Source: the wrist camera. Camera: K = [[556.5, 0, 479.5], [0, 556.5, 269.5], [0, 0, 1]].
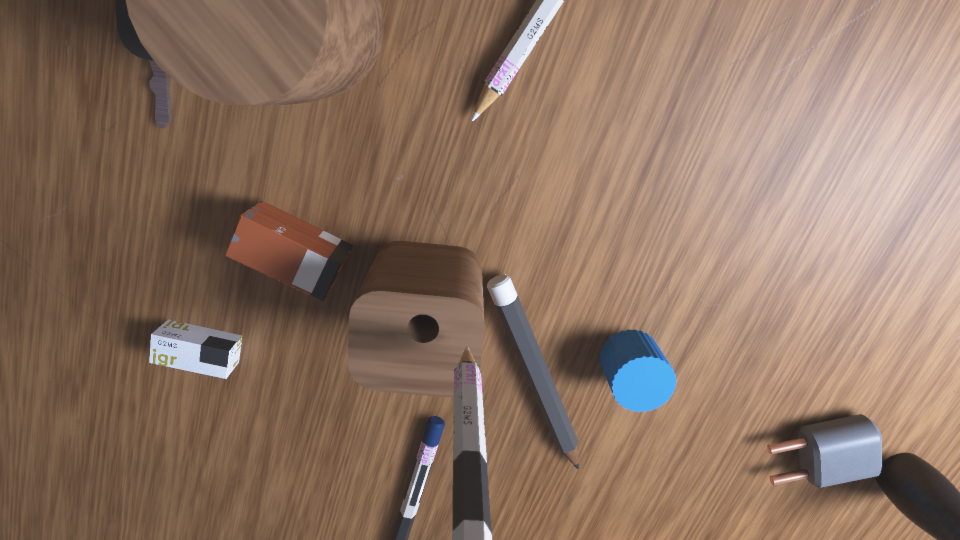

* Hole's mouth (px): (423, 328)
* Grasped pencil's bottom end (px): (466, 347)
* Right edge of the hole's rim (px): (439, 330)
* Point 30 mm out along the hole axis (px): (414, 375)
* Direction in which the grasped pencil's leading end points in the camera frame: [-0.04, -0.41, 0.91]
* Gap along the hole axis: 7 mm
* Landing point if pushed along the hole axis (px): (466, 338)
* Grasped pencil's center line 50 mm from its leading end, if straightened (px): (464, 445)
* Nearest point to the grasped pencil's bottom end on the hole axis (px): (421, 337)
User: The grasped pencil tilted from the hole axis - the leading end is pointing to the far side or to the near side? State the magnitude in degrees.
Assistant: Near side, 3 deg
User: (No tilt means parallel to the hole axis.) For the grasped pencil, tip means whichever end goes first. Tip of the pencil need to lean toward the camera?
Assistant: No
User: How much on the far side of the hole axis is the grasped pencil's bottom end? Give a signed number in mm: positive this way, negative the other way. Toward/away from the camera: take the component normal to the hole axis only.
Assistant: 2
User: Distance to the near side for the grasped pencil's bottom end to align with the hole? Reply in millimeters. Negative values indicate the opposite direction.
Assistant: 2
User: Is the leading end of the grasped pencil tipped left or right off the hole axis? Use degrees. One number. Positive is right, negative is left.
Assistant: -2
